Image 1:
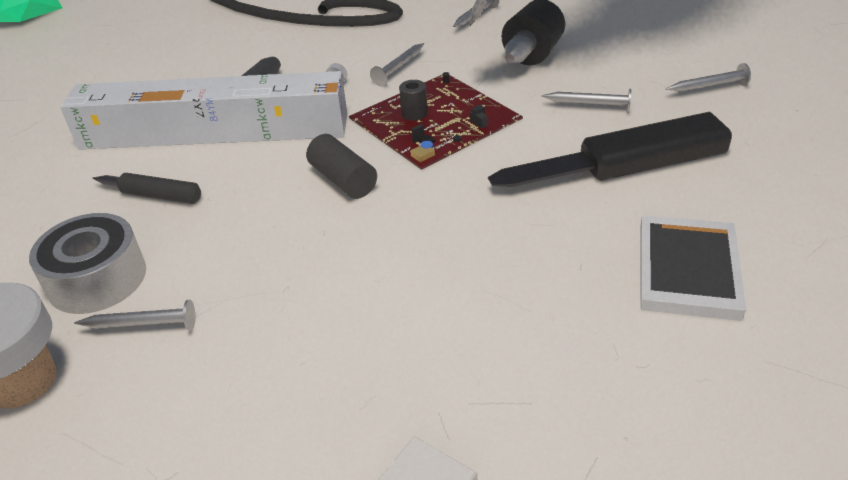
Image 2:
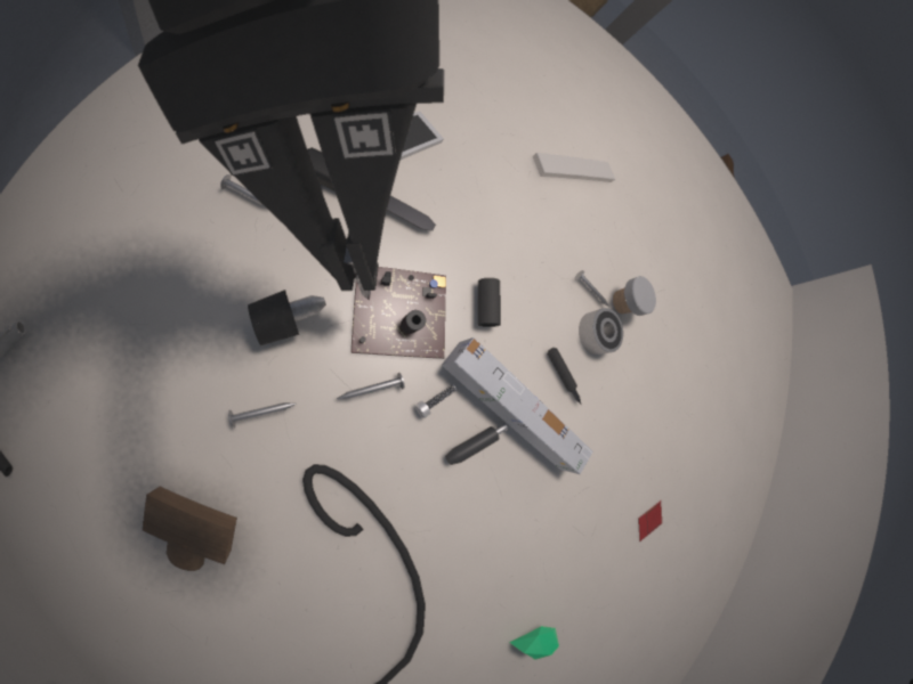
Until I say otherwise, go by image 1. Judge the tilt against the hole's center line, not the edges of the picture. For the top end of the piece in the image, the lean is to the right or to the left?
right

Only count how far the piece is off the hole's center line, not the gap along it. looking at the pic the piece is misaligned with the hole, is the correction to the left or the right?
to the left

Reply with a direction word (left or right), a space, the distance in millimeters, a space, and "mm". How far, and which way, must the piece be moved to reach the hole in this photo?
left 29.9 mm

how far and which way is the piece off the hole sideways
29.9 mm right

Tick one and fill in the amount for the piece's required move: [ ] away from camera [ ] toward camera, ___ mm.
Toward camera, 17.7 mm
